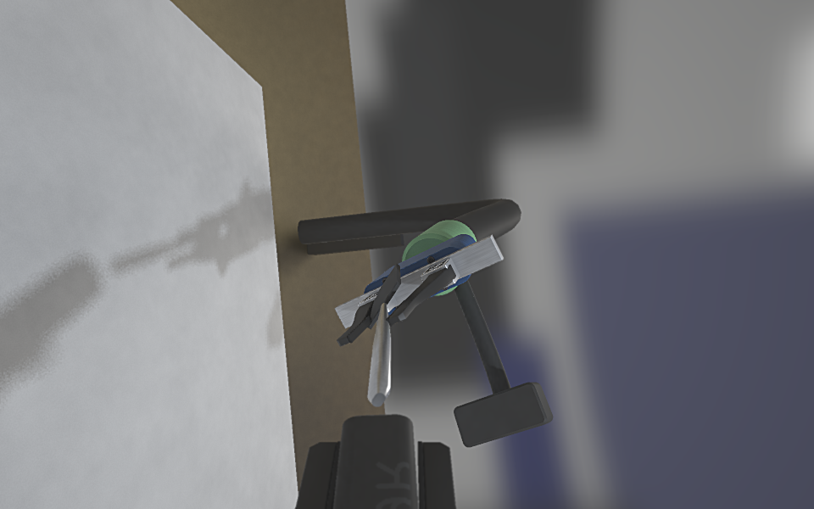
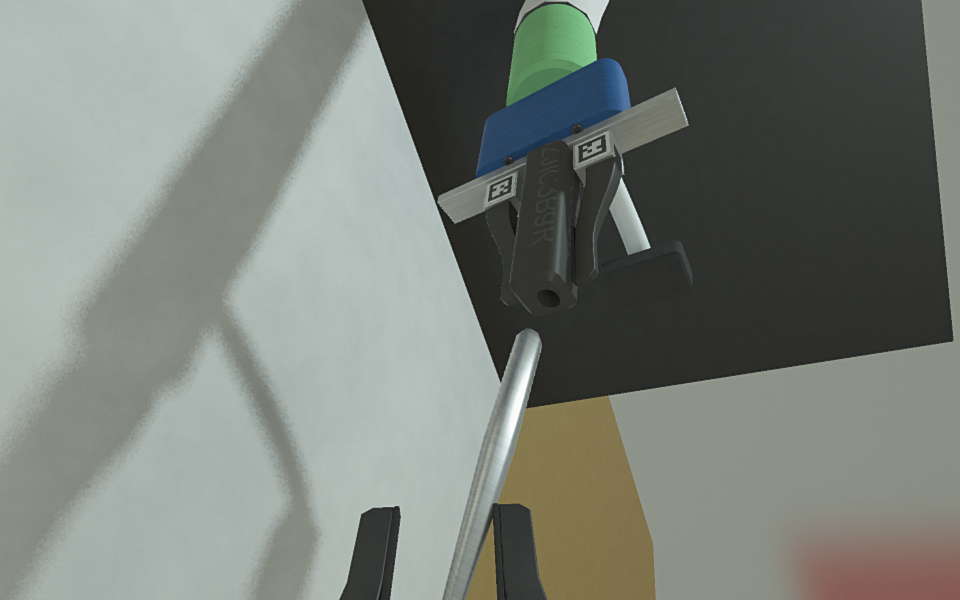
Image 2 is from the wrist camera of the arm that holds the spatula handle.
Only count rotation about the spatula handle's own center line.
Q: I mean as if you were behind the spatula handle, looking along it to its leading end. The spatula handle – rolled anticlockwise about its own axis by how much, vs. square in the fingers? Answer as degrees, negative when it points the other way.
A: -28
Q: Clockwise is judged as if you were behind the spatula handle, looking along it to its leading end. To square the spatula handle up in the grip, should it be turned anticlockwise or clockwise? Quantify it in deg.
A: 28° anticlockwise
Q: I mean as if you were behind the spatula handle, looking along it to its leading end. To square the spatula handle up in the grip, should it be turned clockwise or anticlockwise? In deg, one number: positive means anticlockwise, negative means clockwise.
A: 28
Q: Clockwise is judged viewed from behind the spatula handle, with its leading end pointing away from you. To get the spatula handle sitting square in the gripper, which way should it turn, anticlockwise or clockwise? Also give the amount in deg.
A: 28° anticlockwise
